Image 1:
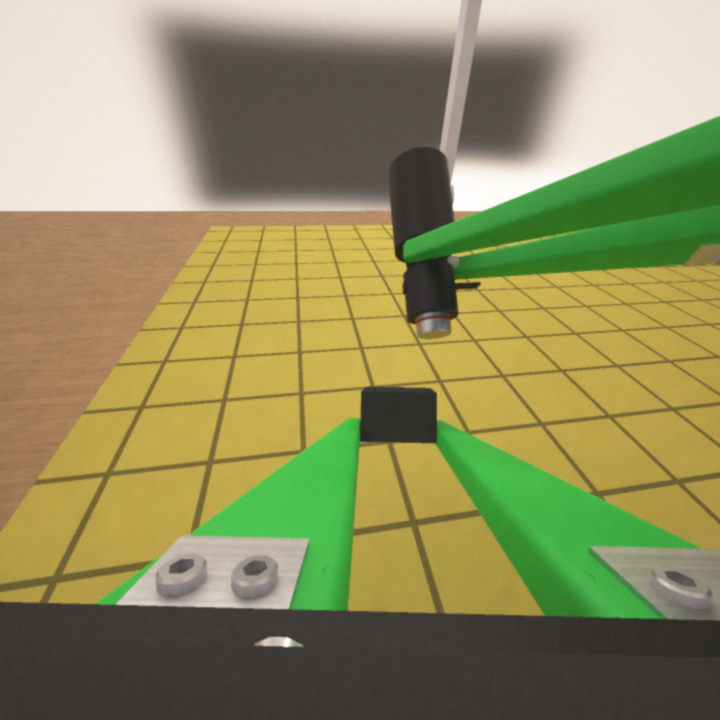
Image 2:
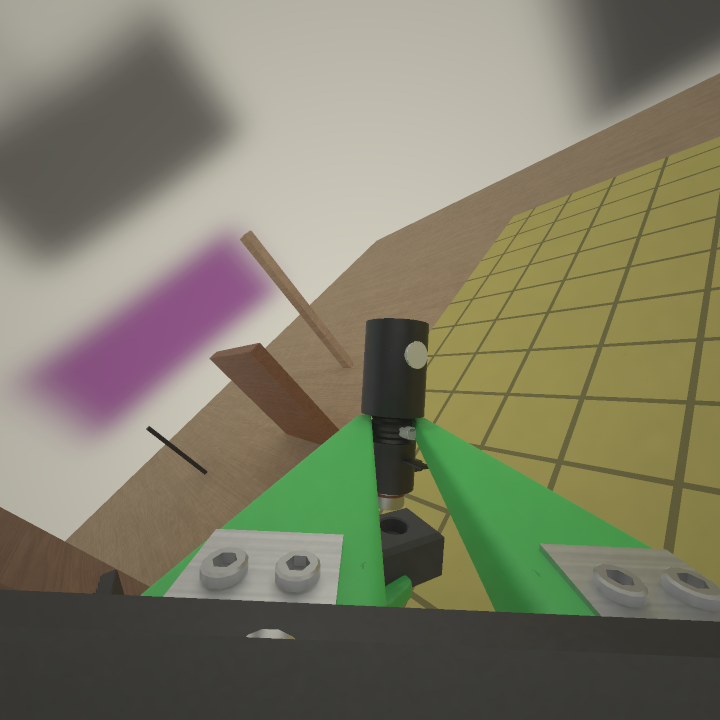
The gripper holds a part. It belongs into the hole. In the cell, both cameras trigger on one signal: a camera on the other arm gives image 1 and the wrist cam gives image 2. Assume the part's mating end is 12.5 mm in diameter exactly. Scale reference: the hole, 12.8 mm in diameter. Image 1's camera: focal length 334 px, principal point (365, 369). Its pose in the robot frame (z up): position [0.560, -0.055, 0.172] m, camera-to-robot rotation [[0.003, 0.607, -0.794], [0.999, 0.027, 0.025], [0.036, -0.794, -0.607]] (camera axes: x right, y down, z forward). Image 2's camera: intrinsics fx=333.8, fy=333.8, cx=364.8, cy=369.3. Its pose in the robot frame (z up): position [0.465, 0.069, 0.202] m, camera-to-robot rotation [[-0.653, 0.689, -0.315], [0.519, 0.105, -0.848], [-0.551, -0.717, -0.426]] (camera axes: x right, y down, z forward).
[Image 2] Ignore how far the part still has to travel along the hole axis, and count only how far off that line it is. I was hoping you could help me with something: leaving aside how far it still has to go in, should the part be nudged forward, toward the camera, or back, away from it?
back
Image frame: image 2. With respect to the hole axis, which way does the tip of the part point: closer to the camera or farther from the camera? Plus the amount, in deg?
Closer, 6°
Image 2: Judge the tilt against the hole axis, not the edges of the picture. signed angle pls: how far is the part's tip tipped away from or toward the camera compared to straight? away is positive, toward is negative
-6°
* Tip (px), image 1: (434, 335)
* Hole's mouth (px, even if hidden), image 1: (391, 389)
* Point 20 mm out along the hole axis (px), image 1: (392, 339)
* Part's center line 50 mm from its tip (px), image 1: (421, 210)
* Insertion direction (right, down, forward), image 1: [-0.02, 0.99, -0.10]
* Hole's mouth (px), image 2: (393, 525)
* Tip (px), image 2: (387, 504)
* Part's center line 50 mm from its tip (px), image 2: (394, 370)
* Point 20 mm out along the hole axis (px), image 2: (396, 481)
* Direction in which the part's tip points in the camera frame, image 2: [-0.06, 1.00, -0.01]
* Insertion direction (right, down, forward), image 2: [-0.05, 0.99, 0.09]
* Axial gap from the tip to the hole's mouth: 19.4 mm
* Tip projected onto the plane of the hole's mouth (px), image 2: (384, 553)
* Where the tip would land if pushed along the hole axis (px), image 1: (434, 388)
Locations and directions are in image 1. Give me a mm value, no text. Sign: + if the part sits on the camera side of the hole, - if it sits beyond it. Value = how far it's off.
11.9
